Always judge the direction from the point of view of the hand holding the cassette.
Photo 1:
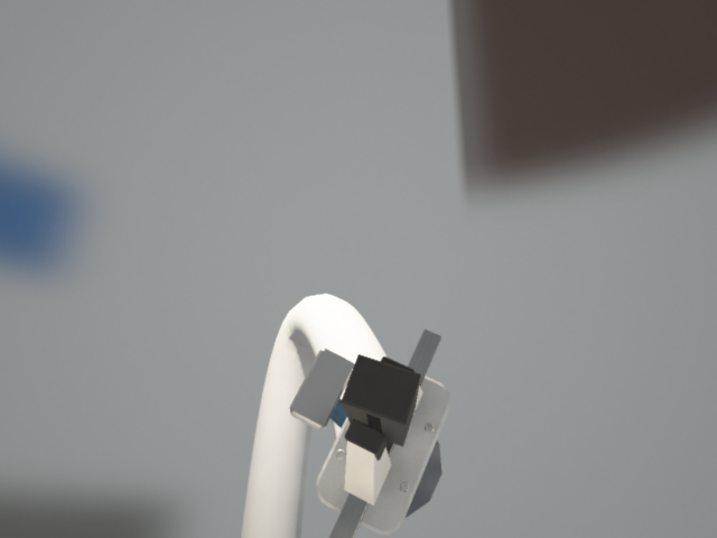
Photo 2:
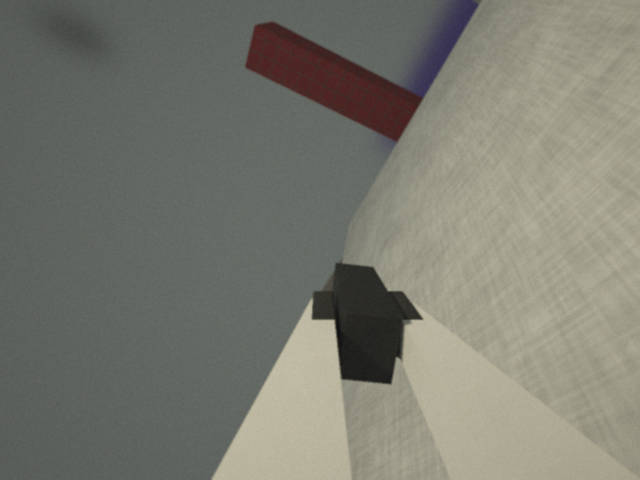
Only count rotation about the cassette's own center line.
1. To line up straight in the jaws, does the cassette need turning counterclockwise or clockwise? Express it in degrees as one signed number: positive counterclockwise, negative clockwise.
6
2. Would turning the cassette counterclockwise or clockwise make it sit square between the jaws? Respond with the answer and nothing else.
Counterclockwise
